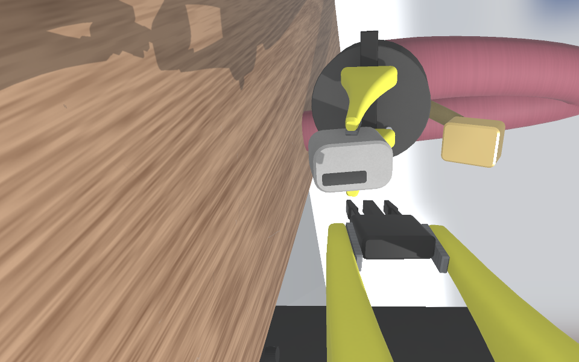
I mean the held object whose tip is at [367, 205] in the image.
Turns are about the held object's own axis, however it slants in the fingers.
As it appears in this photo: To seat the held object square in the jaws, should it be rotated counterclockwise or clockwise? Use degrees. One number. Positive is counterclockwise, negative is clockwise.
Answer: -0.3
